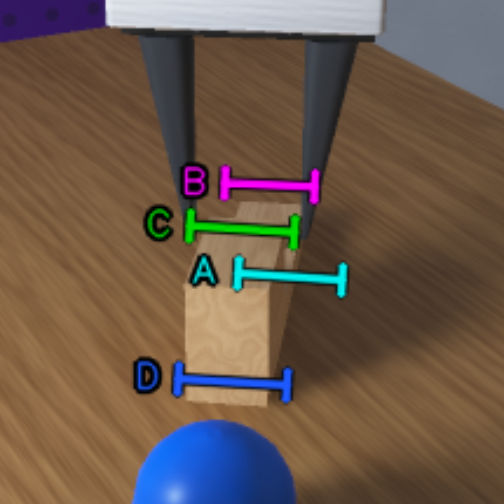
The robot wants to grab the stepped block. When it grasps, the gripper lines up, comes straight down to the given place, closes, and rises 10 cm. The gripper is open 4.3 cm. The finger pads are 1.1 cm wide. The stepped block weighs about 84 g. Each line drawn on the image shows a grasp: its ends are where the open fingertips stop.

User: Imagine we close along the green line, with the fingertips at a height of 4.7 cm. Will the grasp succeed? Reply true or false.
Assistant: true
